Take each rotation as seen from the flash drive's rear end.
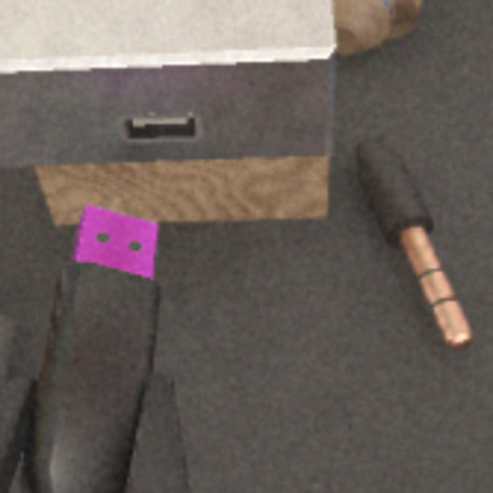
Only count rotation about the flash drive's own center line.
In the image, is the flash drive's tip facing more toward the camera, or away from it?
Away
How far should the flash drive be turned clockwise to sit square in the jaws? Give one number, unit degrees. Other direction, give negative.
-26
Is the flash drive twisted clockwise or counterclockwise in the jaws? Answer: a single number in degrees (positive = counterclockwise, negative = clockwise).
-26
